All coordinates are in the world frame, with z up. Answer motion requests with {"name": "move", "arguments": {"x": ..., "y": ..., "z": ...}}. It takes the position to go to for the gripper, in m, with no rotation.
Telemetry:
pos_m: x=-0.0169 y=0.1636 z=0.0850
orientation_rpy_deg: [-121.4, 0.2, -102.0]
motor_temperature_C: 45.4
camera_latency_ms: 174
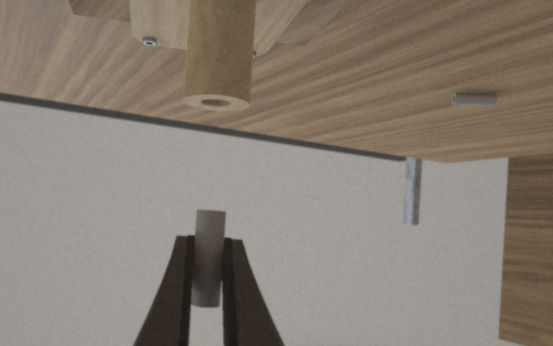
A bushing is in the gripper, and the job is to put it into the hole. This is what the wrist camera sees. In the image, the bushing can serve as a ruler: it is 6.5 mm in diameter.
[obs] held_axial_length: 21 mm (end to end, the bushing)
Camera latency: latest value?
174 ms
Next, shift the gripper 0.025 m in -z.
{"name": "move", "arguments": {"x": -0.0169, "y": 0.1636, "z": 0.0600}}
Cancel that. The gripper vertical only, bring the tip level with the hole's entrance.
{"name": "move", "arguments": {"x": -0.0169, "y": 0.1636, "z": 0.0597}}
